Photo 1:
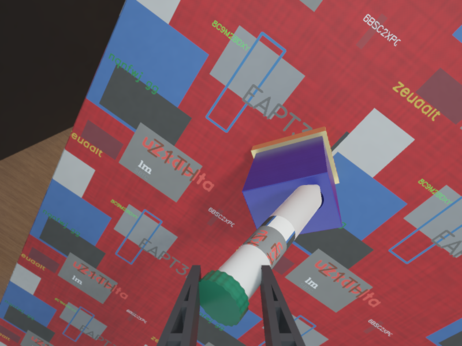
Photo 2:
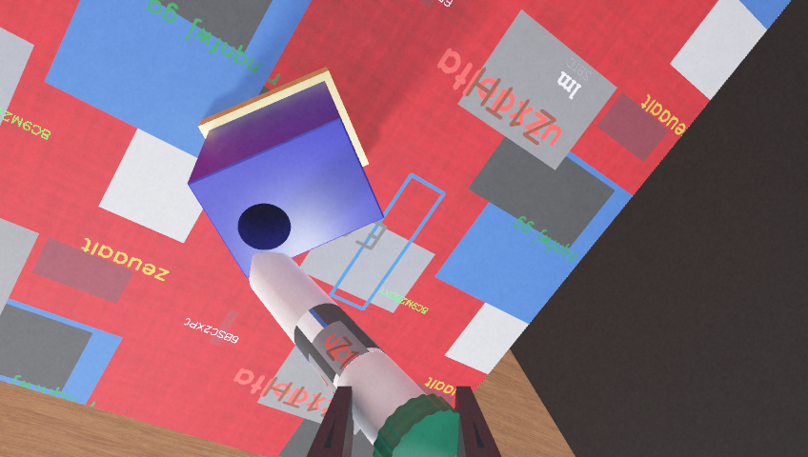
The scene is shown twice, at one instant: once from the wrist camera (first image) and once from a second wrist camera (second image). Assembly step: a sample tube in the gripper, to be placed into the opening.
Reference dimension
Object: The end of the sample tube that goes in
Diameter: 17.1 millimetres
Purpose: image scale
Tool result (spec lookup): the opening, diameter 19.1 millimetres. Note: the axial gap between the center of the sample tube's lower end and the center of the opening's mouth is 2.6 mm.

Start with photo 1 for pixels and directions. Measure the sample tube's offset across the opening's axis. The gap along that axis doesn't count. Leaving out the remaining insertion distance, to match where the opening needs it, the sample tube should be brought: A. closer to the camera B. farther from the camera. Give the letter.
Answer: B
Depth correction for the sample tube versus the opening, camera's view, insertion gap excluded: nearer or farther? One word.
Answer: farther
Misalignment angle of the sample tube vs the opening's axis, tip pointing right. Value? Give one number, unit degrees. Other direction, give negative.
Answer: 21
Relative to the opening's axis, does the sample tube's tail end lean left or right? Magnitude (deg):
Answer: 21° left
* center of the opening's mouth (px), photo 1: [308, 199]
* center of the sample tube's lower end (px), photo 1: [316, 187]
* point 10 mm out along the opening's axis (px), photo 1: [309, 207]
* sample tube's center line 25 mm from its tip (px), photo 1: [301, 205]
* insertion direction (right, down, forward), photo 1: [0.21, -0.43, 0.88]
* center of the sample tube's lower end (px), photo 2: [257, 257]
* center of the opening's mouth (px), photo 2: [264, 227]
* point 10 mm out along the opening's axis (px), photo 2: [264, 239]
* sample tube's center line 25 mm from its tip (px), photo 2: [283, 286]
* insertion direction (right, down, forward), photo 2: [-0.21, -0.43, 0.88]
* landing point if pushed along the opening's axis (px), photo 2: [258, 254]
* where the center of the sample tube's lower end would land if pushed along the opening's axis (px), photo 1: [316, 185]
